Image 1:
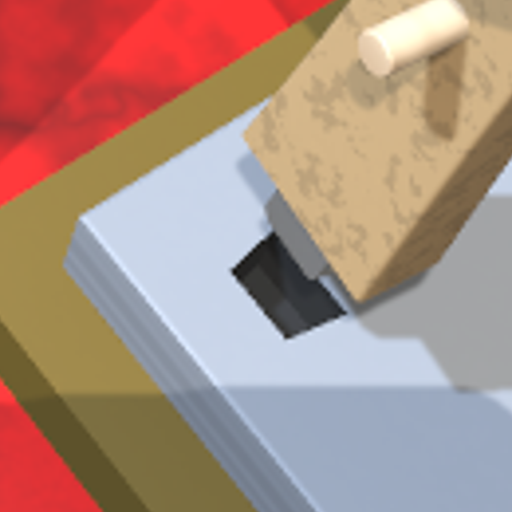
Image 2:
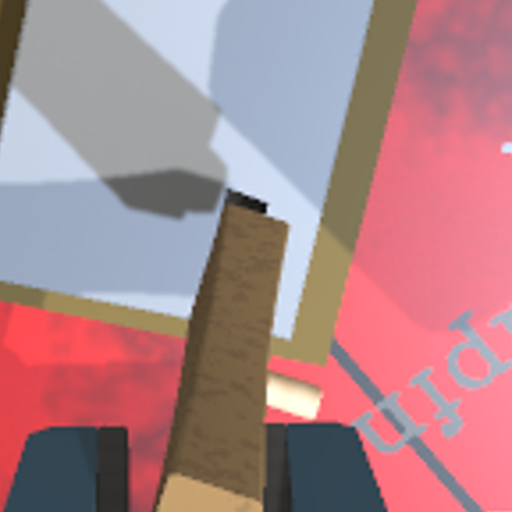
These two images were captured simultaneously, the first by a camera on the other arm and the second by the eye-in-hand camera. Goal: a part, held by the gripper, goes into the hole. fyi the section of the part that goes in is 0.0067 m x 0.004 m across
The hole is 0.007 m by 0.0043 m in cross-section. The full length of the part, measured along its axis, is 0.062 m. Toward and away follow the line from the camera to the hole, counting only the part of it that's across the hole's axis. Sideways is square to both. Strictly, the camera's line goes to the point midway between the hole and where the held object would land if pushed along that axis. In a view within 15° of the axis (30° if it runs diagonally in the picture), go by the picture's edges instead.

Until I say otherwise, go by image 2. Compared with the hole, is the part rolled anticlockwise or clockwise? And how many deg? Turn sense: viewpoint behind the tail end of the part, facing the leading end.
clockwise, 4°

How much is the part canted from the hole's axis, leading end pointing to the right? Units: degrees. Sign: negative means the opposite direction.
5

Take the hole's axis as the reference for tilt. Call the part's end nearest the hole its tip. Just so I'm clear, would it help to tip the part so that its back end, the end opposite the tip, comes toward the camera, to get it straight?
No
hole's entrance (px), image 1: (284, 287)
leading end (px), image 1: (308, 239)
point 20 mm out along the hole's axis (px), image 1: (353, 144)
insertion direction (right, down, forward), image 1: [-0.02, 0.48, 0.87]
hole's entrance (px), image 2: (240, 224)
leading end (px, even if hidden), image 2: (242, 253)
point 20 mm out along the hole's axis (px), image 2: (251, 313)
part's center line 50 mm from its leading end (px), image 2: (204, 487)
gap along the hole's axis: 6.9 mm
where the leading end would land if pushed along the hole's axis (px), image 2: (239, 225)
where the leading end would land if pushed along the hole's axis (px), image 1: (285, 285)
